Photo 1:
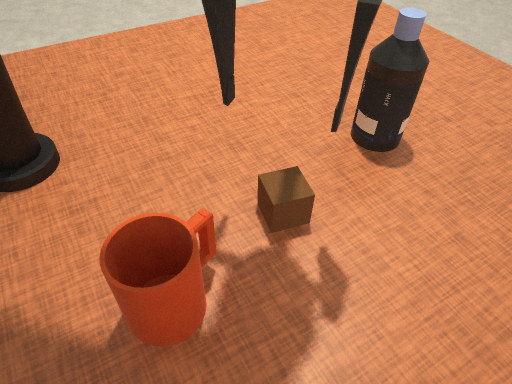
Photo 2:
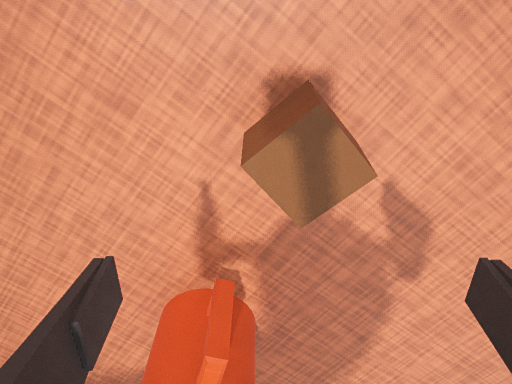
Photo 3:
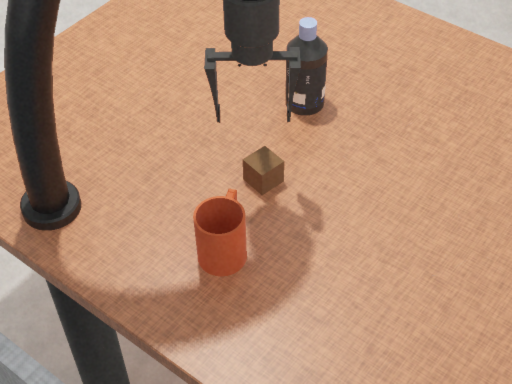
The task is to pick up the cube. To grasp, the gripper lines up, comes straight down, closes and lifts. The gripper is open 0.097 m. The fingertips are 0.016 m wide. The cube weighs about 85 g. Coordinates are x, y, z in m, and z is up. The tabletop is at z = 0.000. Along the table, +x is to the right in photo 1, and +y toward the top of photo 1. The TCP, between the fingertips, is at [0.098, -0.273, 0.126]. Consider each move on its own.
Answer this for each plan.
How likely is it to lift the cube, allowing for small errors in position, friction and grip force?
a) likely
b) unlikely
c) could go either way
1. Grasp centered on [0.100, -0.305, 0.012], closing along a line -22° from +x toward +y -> b
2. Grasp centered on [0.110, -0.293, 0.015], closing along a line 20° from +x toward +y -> a
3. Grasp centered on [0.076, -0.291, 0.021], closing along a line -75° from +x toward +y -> b
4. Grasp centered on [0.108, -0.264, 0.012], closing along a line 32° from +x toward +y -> a
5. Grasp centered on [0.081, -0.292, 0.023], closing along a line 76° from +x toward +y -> b
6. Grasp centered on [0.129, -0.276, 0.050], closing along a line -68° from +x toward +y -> b
